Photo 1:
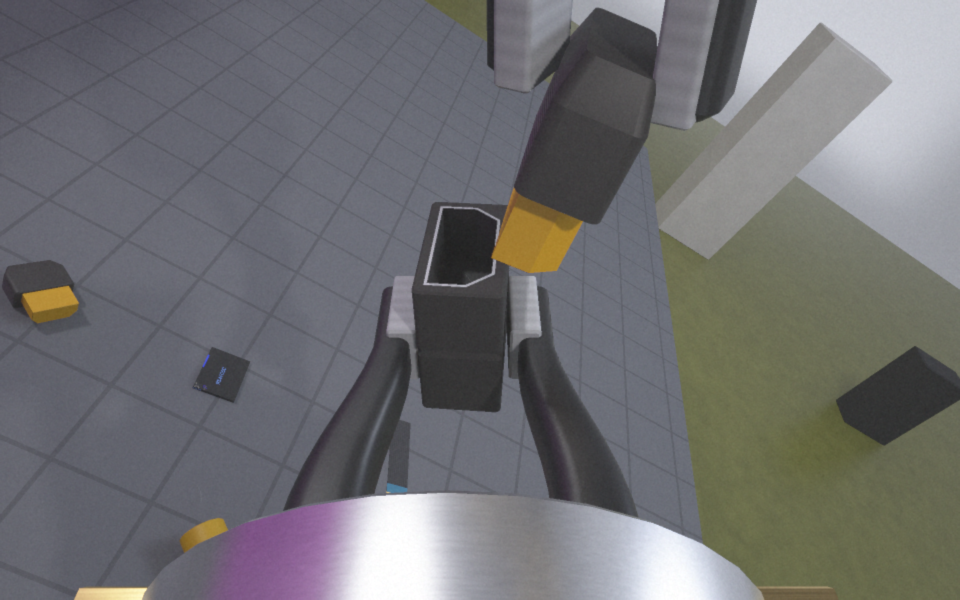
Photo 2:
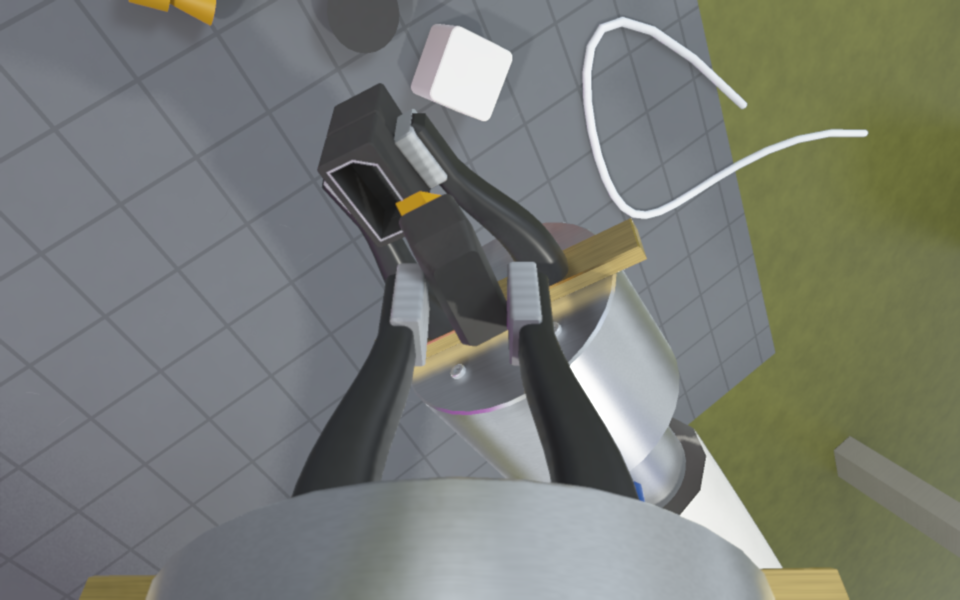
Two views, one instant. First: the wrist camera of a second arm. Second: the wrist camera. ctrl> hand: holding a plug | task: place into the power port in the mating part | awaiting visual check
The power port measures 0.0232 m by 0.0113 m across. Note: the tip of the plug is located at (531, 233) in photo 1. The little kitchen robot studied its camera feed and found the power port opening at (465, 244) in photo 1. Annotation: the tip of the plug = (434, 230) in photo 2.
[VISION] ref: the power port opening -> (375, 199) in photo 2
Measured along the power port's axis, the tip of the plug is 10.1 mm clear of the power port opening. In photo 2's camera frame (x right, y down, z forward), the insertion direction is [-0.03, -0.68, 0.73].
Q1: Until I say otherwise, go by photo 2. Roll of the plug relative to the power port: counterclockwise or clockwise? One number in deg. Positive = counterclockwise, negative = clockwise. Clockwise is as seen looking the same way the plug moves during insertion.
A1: -6.9

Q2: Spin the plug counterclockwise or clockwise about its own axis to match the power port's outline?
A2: Counterclockwise

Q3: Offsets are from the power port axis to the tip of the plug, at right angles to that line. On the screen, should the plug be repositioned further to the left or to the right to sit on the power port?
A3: It should be repositioned further to the left.

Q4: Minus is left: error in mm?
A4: 15.3 mm

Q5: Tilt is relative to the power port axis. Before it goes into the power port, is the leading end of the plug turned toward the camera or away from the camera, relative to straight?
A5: away

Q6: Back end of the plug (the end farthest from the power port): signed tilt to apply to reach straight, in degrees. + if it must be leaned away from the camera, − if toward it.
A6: 13.2°

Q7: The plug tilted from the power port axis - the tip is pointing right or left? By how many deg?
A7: Left, 13.7°

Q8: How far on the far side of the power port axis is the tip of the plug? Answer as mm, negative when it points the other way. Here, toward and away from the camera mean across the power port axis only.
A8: 0.3

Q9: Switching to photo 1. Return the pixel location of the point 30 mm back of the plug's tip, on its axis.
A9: (612, 66)

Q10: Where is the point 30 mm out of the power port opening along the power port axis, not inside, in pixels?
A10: (461, 93)

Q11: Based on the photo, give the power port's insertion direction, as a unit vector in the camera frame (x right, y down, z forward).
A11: [0.00, 0.74, 0.67]

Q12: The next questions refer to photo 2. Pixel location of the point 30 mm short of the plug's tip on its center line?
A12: (468, 291)

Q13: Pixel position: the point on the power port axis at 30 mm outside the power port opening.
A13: (363, 277)

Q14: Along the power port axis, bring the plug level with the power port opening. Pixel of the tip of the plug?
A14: (435, 206)

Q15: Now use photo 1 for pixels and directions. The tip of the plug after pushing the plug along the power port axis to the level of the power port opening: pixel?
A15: (528, 279)

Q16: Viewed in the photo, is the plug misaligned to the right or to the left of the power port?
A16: Right
